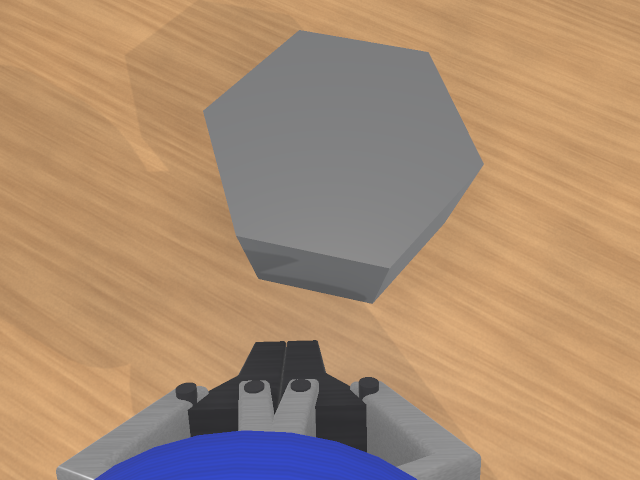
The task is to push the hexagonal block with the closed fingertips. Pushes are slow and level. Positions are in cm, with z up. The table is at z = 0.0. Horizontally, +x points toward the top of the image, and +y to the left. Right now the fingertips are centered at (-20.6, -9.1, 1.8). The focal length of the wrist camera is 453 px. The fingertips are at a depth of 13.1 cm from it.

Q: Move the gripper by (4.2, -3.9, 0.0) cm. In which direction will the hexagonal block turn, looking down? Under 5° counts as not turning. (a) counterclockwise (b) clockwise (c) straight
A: a

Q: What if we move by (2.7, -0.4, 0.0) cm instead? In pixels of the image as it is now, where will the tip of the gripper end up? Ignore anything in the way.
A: (302, 287)

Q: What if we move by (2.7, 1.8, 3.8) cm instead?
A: (200, 247)
